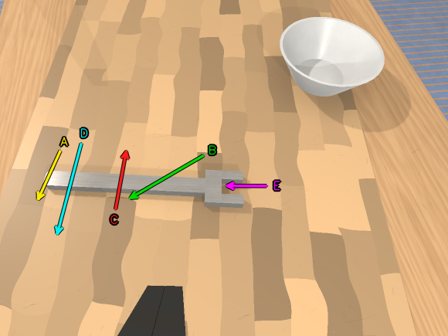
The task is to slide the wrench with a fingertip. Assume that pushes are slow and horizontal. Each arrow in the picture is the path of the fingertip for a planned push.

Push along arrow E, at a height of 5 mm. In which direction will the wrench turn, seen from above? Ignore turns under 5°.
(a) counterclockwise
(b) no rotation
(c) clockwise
b
